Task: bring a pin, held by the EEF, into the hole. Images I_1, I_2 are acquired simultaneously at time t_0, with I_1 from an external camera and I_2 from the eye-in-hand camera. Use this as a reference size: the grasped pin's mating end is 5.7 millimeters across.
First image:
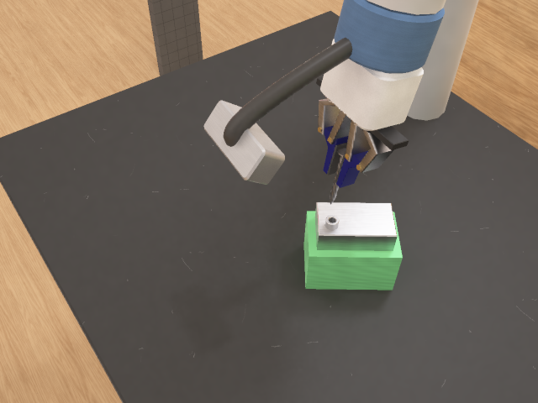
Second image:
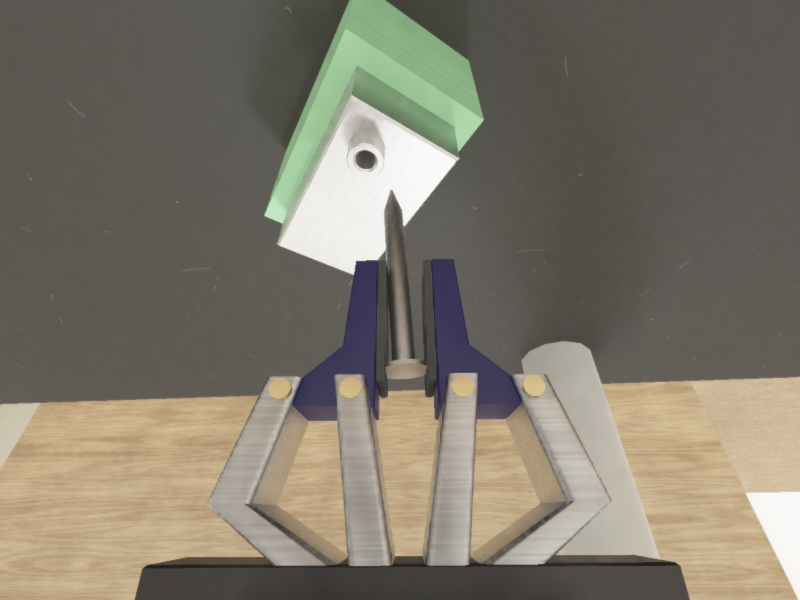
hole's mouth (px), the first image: (332, 219)
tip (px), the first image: (330, 204)
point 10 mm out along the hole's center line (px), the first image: (333, 212)
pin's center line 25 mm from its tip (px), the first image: (336, 182)
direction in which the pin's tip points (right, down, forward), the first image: [-0.14, 0.76, 0.63]
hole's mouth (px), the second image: (365, 161)
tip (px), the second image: (391, 190)
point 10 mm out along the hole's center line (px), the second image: (363, 180)
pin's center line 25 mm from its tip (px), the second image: (396, 259)
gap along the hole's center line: 11 mm
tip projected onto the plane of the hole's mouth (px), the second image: (392, 168)
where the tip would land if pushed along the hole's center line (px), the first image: (329, 212)
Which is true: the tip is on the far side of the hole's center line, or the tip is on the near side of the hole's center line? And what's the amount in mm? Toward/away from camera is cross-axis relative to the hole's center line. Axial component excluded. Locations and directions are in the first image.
8 mm to the far side
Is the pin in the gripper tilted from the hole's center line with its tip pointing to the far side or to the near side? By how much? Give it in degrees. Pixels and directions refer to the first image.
11 degrees to the near side
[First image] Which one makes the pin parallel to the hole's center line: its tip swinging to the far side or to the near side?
far side
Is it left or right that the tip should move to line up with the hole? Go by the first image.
right
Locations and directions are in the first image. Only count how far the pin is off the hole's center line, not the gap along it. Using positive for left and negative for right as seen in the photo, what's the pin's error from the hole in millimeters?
+4 mm
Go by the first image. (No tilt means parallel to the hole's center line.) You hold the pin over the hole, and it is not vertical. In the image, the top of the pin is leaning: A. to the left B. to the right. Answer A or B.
B
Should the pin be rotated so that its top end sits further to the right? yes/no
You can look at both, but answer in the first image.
no
